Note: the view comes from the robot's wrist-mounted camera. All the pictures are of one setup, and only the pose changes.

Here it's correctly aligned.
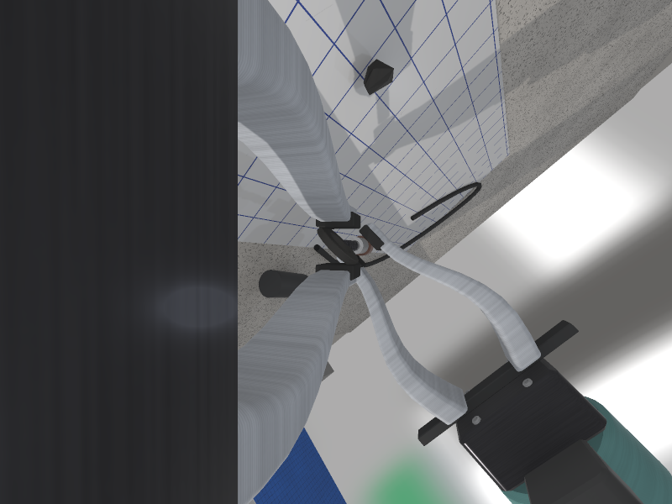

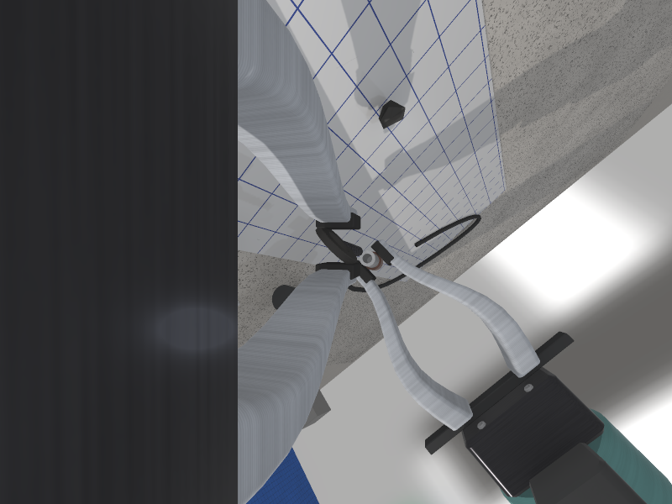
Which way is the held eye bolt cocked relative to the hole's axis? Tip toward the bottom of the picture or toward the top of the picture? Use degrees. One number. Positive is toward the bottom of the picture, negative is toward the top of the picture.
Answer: 0

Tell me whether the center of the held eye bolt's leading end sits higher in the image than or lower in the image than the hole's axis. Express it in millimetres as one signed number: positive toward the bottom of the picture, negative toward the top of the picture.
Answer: -2.3

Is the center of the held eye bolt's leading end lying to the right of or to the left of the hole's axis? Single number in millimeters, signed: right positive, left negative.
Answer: -1.5
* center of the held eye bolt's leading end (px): [358, 251]

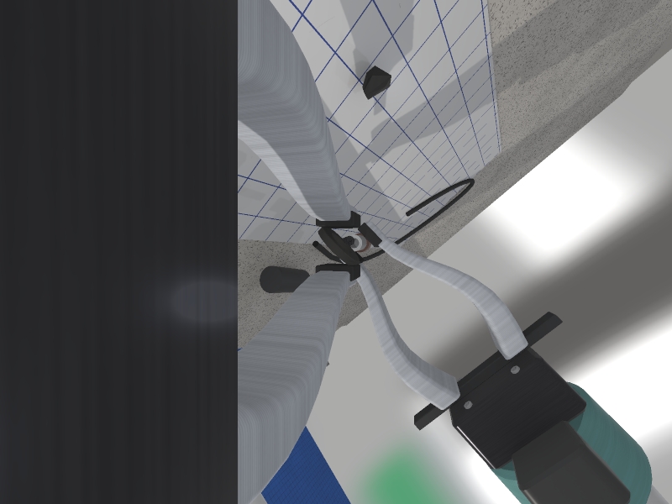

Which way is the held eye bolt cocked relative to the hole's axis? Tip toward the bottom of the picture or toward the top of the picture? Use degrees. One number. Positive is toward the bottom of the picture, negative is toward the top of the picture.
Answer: -4

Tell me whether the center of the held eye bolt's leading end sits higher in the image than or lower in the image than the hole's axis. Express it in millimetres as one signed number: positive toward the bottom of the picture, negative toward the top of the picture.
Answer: -1.6

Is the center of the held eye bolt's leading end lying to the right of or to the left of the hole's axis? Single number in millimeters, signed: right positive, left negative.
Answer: -0.2
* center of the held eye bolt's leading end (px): [349, 240]

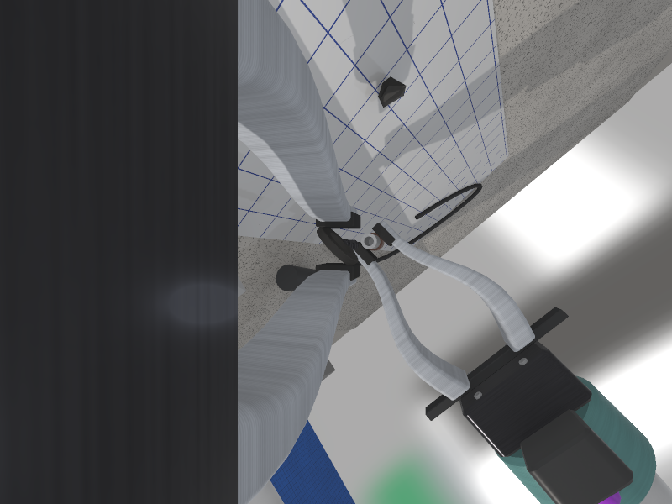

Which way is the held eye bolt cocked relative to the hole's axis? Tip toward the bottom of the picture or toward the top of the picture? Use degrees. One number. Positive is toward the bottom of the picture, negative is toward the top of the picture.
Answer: -1

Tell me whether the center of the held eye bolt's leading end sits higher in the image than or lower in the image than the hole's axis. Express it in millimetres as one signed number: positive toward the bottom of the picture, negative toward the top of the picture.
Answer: 2.6

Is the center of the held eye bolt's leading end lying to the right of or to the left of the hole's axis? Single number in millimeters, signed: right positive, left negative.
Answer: -4.7
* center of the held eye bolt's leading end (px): [354, 244]

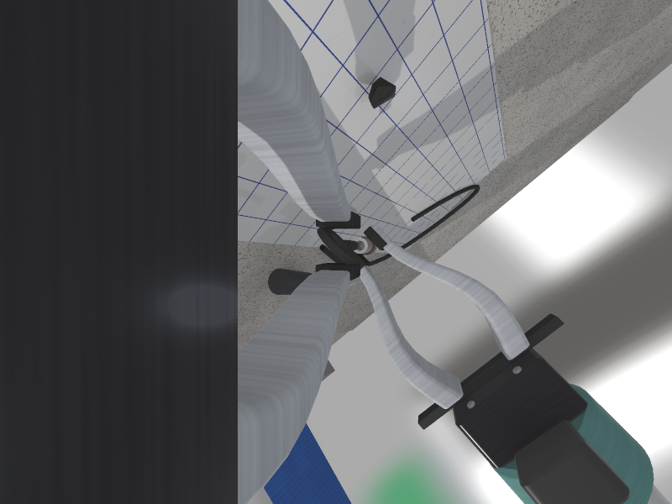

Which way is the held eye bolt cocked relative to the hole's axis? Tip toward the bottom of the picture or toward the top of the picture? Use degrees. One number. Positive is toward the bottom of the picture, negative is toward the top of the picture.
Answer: 0

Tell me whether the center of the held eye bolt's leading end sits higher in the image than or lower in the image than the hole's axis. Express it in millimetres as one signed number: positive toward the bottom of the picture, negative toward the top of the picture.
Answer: 0.0

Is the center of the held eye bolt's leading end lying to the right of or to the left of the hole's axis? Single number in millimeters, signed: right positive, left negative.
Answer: 0.0
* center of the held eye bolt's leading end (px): [353, 245]

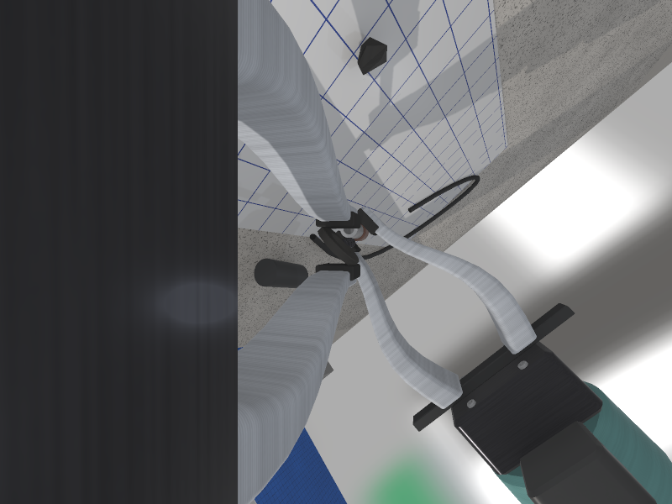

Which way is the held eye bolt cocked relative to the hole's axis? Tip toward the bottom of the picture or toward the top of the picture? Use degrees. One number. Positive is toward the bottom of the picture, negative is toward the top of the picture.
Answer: -3

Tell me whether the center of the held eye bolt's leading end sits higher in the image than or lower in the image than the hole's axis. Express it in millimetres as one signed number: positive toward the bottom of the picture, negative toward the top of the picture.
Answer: 8.3

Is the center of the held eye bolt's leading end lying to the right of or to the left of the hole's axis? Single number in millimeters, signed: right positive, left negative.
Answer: 1.4
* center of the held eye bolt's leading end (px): [350, 242]

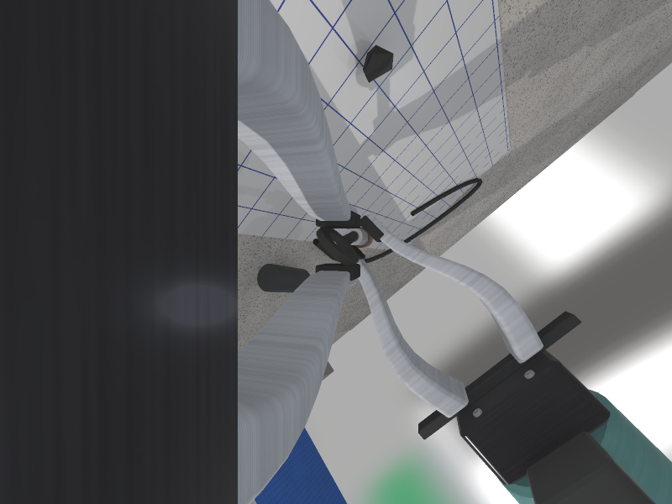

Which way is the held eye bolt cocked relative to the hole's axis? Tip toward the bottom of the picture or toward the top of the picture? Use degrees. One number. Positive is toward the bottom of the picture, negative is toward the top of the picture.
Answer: -9

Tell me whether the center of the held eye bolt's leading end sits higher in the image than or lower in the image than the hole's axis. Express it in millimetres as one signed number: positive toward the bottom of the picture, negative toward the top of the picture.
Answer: -0.1

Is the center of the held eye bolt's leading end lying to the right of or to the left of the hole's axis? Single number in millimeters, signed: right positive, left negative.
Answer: 0.0
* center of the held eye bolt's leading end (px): [353, 236]

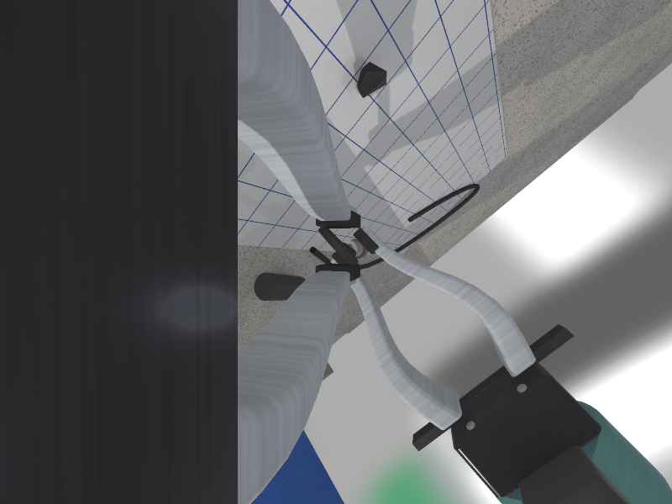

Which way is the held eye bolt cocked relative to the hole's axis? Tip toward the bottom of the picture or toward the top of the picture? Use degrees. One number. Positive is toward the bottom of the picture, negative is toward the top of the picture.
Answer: 8

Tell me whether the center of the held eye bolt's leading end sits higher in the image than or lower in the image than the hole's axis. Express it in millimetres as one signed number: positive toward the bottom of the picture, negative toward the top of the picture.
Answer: 2.7

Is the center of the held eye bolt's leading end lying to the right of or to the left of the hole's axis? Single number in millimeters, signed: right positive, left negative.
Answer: 2.1
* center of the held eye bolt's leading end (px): [351, 253]
